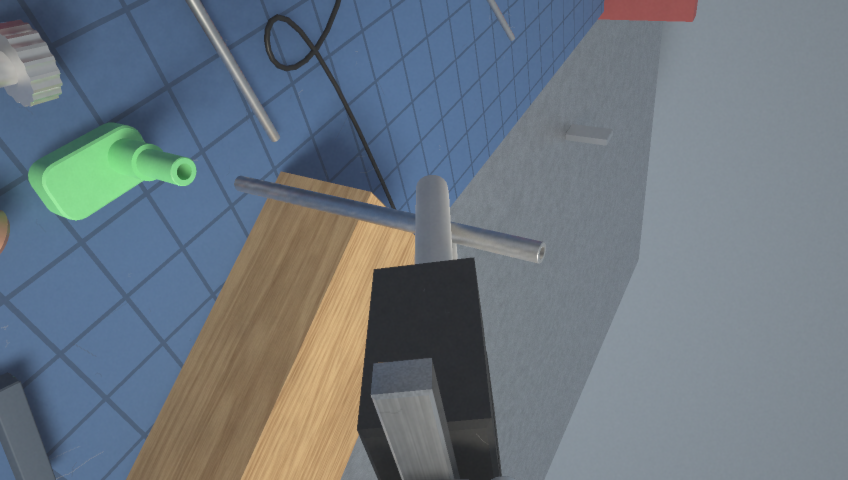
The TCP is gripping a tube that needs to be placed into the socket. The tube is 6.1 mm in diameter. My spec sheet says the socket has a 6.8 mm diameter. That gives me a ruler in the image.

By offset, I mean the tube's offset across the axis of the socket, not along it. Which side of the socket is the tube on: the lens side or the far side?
the far side
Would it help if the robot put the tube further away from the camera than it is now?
No
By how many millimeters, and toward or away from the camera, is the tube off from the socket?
5.2 mm away from the camera.
